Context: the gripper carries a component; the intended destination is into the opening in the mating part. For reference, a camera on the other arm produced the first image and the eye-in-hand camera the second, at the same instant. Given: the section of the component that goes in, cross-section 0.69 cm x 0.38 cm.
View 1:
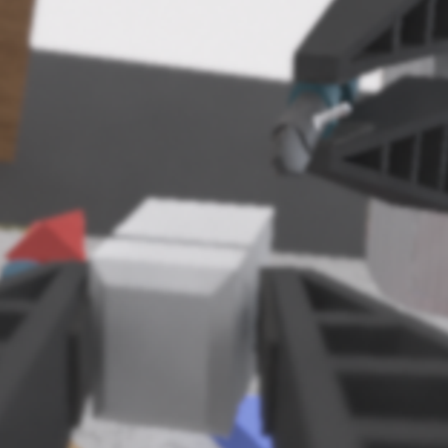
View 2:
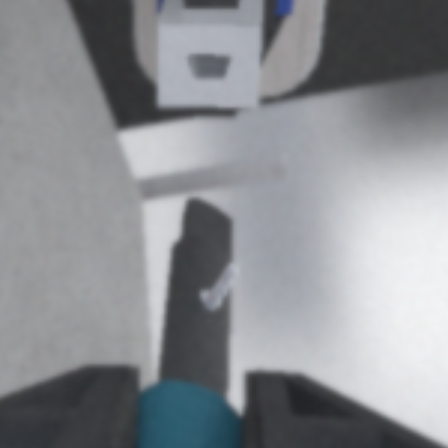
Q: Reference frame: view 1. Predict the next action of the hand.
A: Turn the component 28° anticlockwise, as seen from its tail end. Shift the component 0.9 mm to the left and 2.0 mm toward the bottom of the picture. Then guide it straight in.
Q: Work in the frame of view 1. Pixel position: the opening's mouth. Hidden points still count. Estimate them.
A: (206, 277)
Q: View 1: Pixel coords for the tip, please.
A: (279, 164)
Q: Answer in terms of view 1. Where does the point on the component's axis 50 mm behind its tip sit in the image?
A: (315, 105)
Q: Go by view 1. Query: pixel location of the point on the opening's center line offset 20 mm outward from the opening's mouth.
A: (237, 230)
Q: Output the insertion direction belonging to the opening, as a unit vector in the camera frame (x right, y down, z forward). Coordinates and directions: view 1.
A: [-0.30, 0.34, -0.89]
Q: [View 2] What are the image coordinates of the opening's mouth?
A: (208, 67)
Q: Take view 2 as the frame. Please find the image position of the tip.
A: (205, 207)
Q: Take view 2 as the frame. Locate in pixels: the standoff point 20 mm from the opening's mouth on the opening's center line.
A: (202, 116)
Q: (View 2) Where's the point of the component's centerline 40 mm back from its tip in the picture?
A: (192, 390)
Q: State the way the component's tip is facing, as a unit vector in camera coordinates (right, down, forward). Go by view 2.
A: [0.09, -0.62, 0.78]
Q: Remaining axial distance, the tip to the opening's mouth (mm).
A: 50.8 mm
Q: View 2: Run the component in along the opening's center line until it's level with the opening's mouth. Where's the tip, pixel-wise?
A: (221, 62)
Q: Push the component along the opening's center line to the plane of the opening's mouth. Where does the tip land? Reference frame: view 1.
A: (215, 261)
